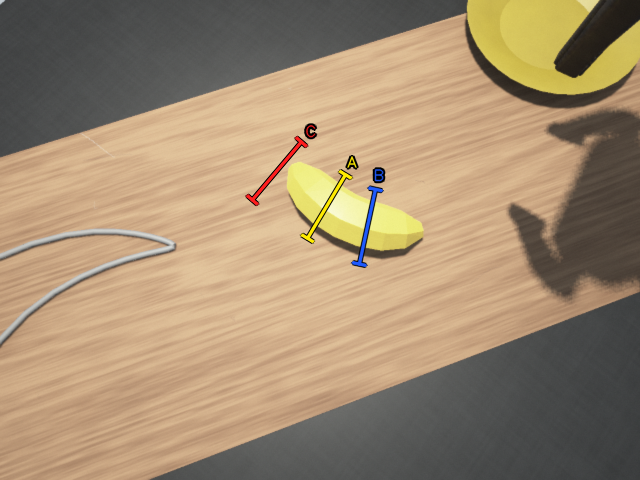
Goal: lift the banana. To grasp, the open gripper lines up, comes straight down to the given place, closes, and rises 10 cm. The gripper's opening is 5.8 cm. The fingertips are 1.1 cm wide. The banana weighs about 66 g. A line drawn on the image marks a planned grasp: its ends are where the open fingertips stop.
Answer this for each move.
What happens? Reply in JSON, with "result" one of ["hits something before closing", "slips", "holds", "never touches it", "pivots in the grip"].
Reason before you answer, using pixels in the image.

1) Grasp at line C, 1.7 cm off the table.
Open fingertips: (252, 199) and (301, 141)
Way in: clear.
Between the pads: nothing. They close 0.4 cm to the side of it.
Answer: {"result": "never touches it"}
